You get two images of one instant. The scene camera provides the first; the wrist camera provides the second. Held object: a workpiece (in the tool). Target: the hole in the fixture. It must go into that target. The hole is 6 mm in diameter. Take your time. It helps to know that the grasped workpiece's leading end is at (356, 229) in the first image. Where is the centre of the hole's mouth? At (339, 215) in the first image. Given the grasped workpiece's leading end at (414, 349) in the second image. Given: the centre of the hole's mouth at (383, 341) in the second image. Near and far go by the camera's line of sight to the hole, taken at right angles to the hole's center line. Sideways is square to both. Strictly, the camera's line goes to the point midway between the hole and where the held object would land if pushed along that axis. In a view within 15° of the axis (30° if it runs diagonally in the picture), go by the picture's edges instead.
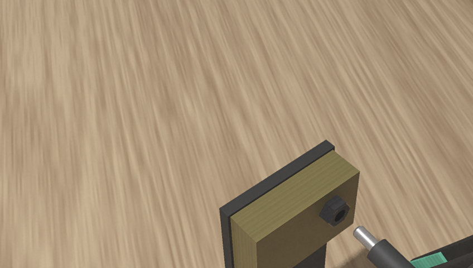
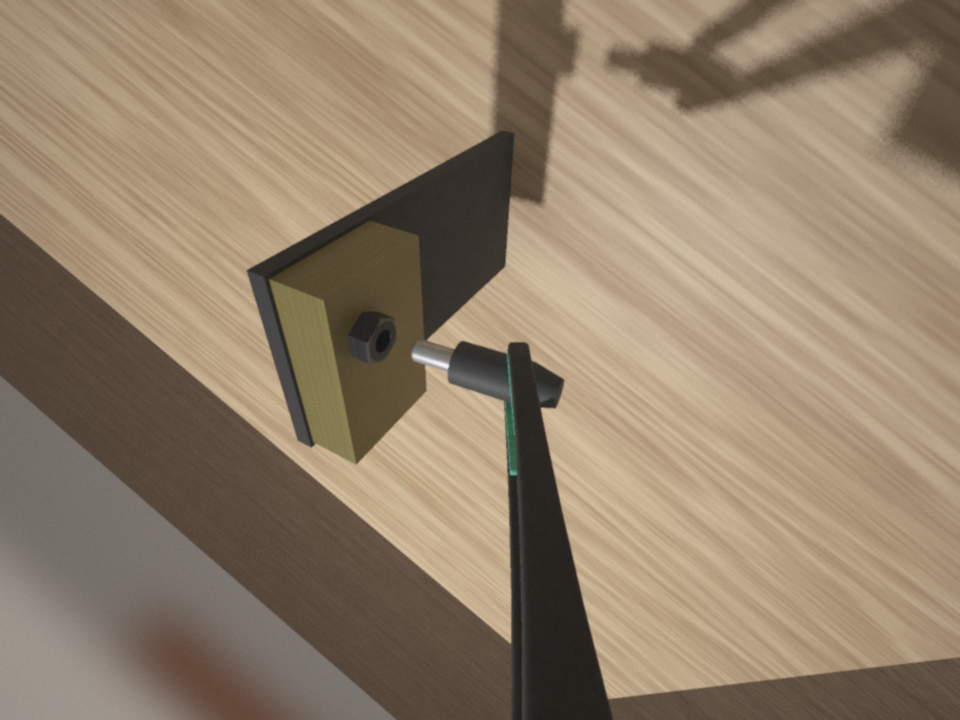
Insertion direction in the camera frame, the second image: [-0.87, -0.34, 0.36]
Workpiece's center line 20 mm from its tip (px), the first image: (393, 264)
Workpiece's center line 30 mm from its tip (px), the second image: (535, 386)
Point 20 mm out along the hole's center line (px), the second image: (453, 369)
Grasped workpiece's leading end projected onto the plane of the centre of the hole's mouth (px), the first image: (341, 215)
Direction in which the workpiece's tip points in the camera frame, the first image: [-0.62, -0.61, 0.49]
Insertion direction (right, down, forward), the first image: [-0.62, -0.54, 0.57]
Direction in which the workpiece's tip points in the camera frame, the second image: [-0.92, -0.28, 0.28]

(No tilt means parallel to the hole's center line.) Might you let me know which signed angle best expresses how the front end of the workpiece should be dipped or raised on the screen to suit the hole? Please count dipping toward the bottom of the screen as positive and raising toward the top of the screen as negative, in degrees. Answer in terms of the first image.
+3°

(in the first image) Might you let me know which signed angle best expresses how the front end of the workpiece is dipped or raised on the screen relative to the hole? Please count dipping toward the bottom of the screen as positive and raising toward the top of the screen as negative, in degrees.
-3°
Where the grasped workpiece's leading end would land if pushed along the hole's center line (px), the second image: (384, 337)
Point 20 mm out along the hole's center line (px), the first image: (376, 246)

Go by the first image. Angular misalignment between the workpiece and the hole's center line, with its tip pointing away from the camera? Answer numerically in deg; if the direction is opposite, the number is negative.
-5

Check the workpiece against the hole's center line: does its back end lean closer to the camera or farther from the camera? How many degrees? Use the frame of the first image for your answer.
Farther, 5°

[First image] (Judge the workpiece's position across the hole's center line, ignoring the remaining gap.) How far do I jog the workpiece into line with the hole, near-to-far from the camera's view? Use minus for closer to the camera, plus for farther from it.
-1 mm

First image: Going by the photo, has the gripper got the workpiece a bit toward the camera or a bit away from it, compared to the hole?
A bit away from the camera, 1 mm.

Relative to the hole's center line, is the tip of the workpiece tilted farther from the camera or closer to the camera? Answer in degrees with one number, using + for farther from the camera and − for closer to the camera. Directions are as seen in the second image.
-5

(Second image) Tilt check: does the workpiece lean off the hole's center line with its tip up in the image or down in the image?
Down

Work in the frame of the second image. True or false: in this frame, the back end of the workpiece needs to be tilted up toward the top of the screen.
False
